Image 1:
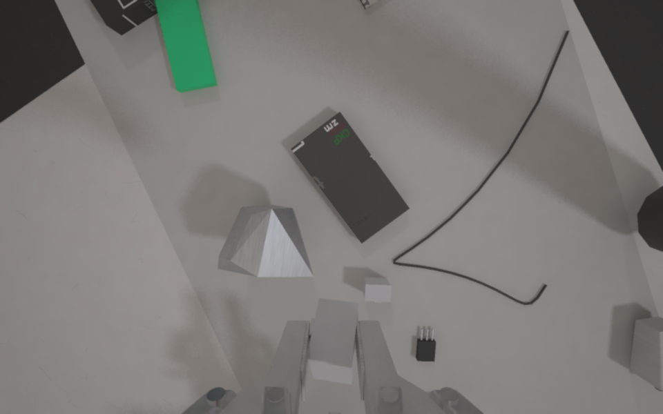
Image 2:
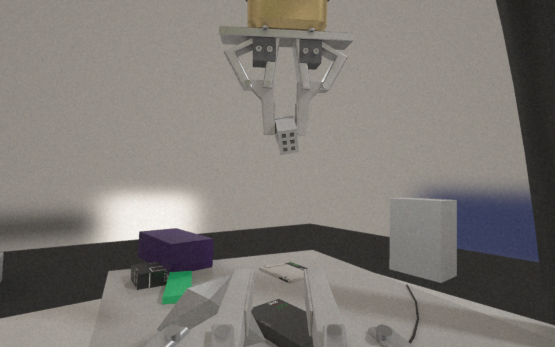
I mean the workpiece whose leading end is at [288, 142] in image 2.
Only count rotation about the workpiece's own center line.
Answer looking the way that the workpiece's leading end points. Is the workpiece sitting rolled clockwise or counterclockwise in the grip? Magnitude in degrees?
Clockwise, 9.3°
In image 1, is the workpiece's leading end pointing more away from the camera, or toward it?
Away
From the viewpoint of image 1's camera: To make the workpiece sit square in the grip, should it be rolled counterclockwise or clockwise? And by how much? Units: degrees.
Counterclockwise, 9.3°
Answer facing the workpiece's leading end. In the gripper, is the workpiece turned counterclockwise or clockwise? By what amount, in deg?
Counterclockwise, 9.3°
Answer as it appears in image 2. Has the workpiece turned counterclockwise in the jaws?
Yes
